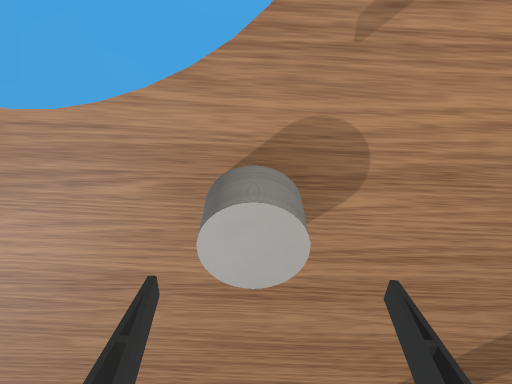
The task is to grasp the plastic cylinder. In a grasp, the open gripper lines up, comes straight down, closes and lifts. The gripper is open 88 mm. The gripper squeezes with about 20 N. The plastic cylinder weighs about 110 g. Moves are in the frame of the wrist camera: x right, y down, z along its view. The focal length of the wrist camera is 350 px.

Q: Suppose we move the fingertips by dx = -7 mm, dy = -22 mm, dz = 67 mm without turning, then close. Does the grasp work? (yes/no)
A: yes
